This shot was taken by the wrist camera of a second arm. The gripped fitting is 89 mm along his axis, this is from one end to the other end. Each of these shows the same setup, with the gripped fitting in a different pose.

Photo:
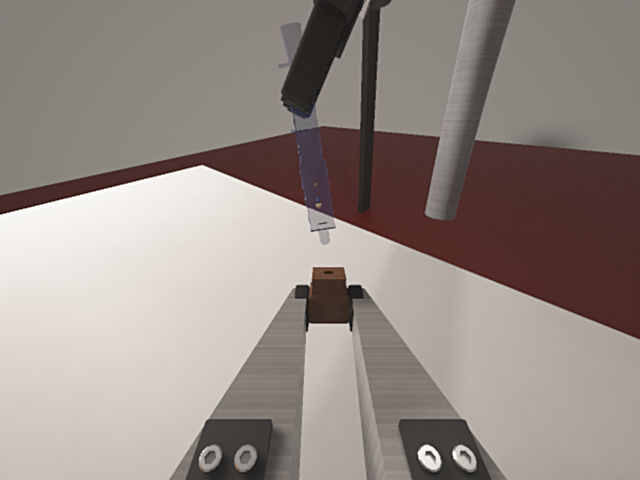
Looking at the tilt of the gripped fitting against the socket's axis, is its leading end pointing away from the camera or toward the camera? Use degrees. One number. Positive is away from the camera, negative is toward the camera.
1
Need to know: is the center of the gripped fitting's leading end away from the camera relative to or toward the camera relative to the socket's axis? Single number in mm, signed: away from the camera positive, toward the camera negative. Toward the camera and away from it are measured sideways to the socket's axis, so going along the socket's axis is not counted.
0
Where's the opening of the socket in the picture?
[328, 272]
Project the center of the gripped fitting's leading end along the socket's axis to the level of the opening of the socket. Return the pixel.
[325, 272]
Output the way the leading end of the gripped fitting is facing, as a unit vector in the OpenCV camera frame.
[0.16, 0.95, 0.27]
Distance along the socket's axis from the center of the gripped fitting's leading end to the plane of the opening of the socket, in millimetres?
15 mm

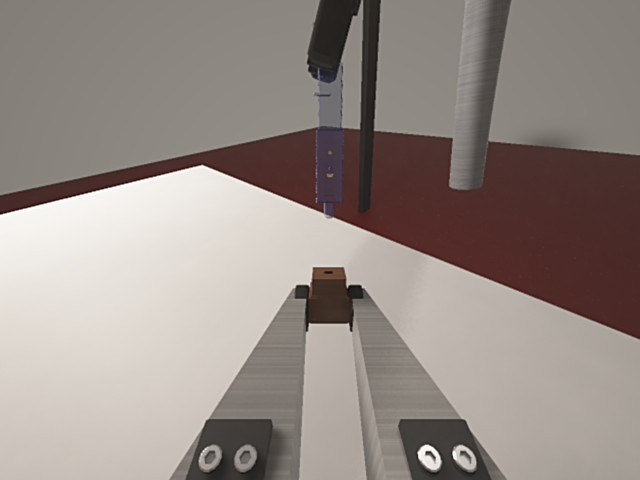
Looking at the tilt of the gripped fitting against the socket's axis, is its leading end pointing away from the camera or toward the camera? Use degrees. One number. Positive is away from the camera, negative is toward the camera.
0
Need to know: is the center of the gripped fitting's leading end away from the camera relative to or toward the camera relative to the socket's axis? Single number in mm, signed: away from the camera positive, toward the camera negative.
0
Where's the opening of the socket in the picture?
[328, 272]
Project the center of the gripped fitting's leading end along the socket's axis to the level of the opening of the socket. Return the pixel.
[328, 272]
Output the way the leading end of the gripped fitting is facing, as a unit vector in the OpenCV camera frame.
[0.00, 0.97, 0.25]
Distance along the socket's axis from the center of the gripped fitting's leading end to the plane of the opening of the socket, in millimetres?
27 mm

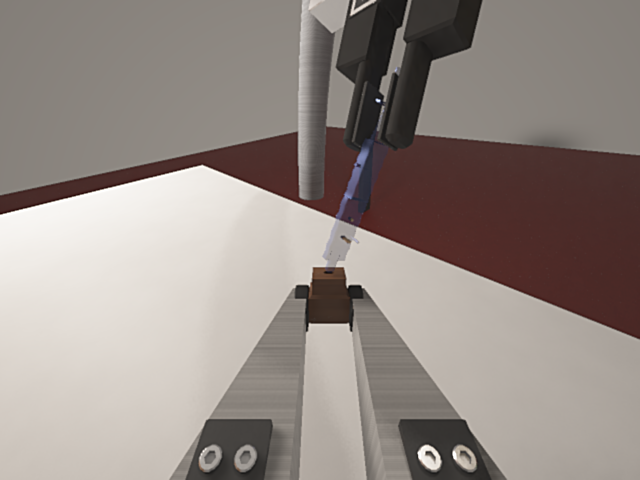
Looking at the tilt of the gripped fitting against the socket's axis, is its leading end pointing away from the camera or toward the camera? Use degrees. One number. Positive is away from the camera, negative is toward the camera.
5
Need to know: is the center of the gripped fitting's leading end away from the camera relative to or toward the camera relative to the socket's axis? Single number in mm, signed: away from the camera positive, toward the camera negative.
0
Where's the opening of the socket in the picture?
[328, 272]
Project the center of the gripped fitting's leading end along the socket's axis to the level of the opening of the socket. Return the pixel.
[328, 272]
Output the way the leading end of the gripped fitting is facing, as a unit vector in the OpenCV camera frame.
[-0.31, 0.89, 0.33]
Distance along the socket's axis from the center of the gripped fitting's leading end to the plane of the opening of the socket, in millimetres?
1 mm

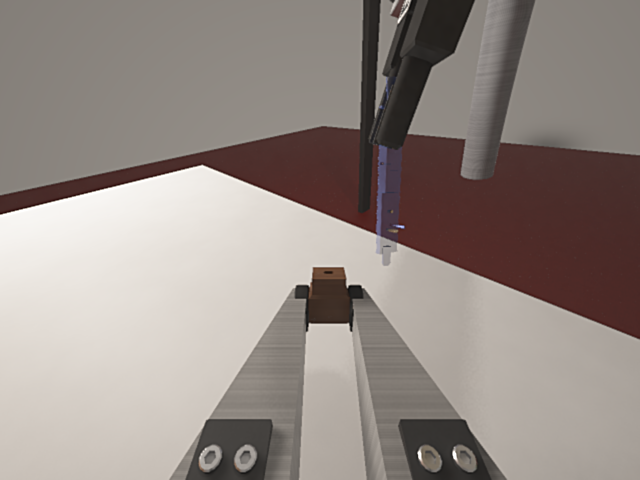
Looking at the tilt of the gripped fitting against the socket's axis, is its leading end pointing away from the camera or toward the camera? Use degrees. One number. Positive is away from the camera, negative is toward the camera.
-2
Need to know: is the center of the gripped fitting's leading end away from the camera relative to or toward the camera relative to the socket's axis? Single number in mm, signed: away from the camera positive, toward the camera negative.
14
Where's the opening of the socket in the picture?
[328, 272]
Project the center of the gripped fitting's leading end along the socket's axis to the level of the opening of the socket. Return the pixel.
[385, 265]
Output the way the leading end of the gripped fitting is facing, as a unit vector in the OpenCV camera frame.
[0.02, 0.98, 0.21]
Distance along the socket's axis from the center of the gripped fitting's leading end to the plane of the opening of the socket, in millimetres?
0 mm

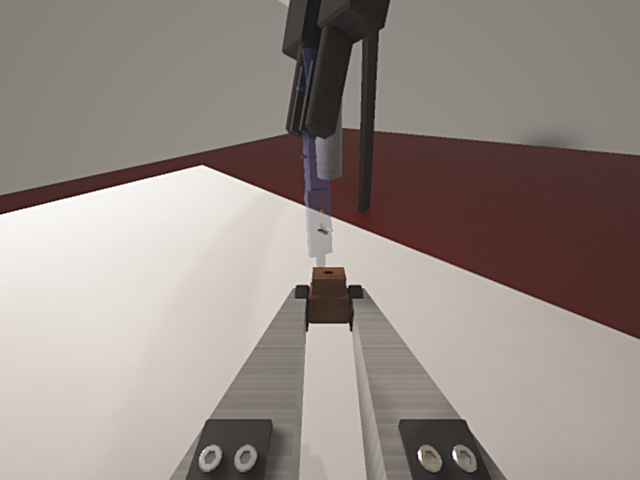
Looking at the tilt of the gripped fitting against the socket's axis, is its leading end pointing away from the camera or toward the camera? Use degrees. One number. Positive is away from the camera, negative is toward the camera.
5
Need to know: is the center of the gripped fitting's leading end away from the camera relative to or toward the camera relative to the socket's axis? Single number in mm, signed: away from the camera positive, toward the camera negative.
-1
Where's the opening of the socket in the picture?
[328, 272]
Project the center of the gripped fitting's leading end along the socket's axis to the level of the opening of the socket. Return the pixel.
[320, 273]
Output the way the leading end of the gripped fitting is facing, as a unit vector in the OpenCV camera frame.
[0.03, 0.94, 0.33]
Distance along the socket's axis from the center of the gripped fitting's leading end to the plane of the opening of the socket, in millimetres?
3 mm

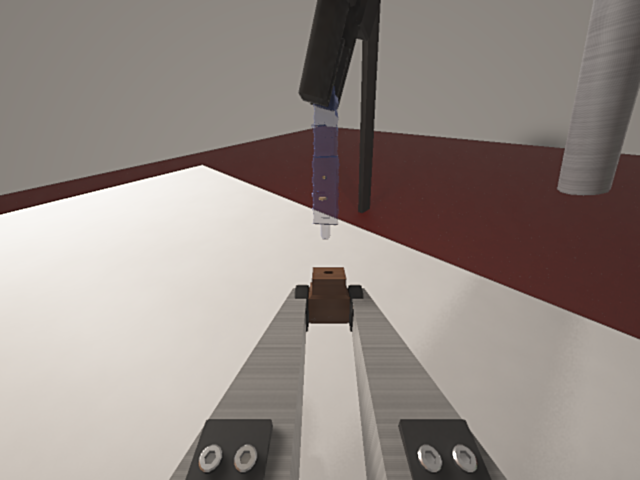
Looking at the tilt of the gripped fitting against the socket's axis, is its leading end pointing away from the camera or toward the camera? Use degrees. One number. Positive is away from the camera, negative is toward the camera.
-4
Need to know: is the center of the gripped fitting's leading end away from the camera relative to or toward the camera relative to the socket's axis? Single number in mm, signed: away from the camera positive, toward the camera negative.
1
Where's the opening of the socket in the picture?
[328, 272]
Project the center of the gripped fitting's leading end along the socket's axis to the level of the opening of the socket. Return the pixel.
[325, 271]
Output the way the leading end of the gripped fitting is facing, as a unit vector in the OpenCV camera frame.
[0.00, 0.98, 0.18]
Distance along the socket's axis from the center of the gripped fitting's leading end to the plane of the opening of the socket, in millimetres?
17 mm

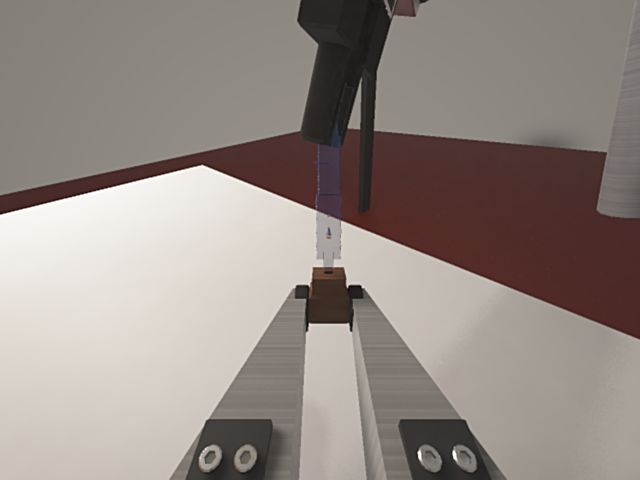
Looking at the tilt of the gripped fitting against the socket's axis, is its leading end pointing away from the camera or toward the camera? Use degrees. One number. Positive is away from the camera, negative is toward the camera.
0
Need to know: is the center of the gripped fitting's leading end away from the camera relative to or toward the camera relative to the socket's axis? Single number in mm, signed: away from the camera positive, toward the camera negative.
0
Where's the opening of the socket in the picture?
[328, 272]
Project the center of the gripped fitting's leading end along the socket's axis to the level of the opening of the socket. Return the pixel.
[328, 272]
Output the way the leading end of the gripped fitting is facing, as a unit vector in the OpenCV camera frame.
[0.00, 0.97, 0.25]
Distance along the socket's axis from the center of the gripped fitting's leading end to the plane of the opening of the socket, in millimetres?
0 mm

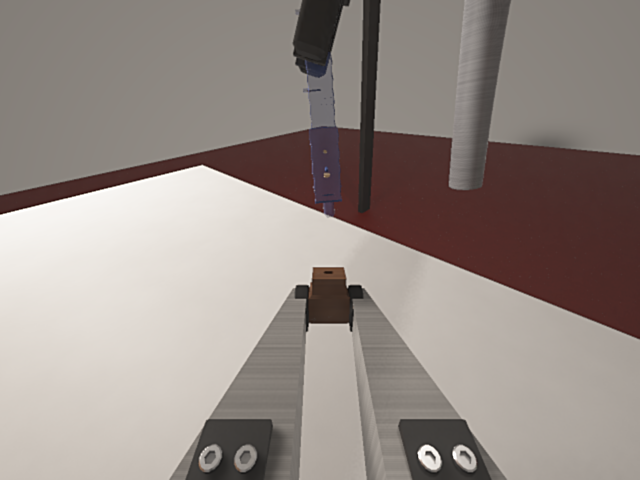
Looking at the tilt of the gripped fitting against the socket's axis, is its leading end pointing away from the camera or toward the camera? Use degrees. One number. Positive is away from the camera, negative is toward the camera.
6
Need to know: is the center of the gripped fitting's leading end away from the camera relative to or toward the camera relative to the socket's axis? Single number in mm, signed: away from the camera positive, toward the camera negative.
-1
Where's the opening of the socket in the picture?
[328, 272]
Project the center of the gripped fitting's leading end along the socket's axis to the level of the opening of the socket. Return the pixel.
[329, 273]
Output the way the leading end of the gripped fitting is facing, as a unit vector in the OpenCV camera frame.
[0.08, 0.93, 0.35]
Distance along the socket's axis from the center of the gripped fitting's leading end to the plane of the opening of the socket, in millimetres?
28 mm
